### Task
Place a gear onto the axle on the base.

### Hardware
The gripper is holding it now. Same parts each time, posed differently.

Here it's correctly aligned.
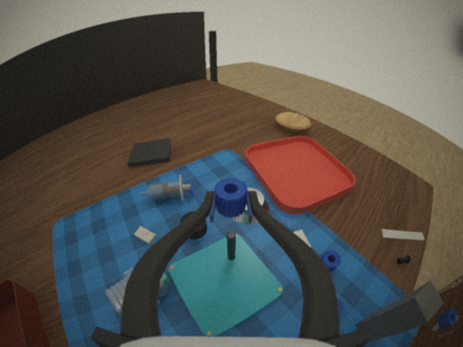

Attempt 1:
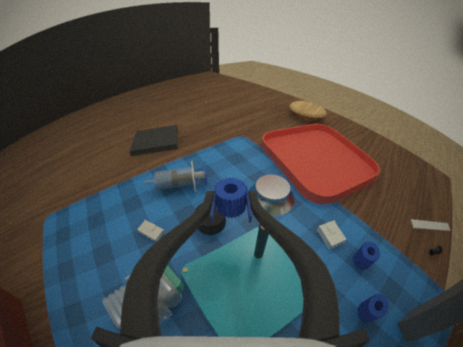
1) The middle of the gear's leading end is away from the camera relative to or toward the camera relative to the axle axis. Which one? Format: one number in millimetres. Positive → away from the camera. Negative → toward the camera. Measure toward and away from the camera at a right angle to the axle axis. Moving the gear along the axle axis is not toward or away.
+13

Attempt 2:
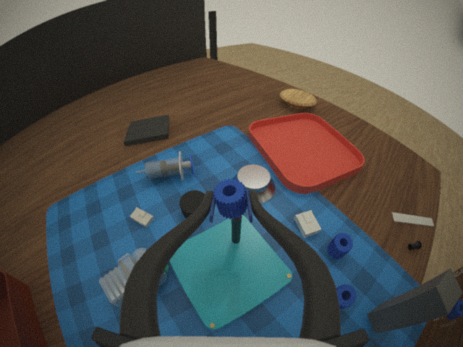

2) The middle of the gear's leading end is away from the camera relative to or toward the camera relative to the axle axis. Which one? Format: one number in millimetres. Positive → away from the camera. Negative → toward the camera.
0

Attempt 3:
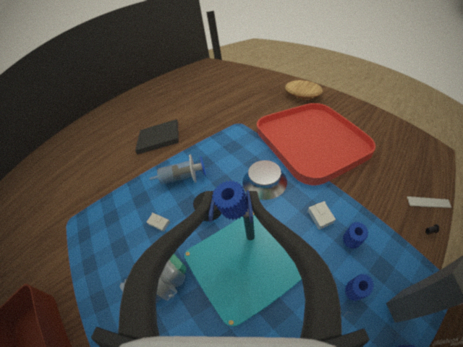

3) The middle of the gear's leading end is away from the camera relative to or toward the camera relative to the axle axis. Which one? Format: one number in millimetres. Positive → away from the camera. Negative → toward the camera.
-1

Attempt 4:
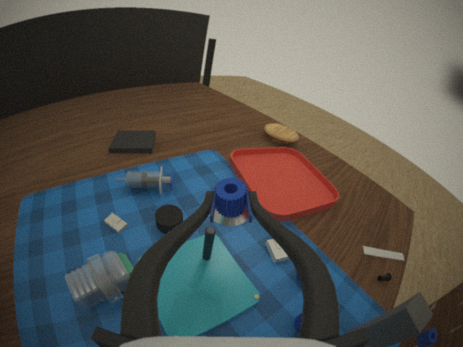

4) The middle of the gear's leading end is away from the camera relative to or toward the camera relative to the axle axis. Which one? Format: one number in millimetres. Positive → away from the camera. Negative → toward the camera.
+6

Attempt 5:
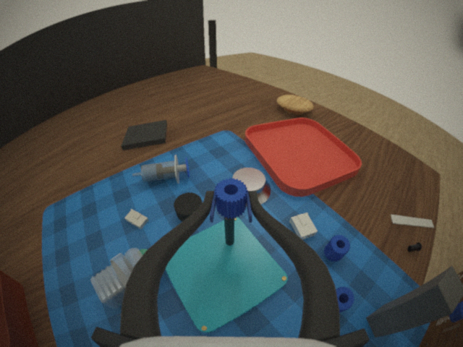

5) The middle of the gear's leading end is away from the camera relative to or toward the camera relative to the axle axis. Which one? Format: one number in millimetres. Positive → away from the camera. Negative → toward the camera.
0

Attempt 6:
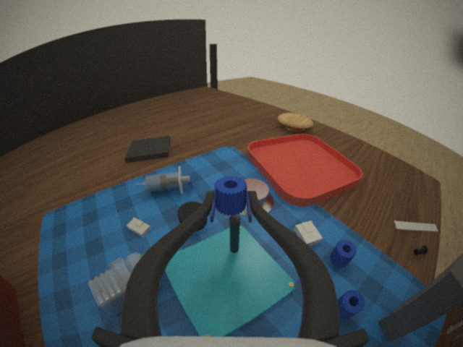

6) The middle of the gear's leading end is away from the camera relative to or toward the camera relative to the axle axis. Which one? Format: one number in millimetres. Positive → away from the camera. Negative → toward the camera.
0

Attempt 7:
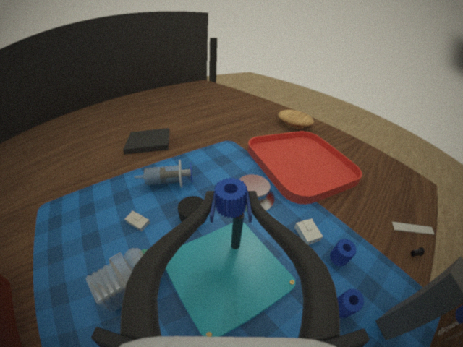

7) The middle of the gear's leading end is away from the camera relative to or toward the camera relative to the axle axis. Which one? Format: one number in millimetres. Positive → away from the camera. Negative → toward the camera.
0
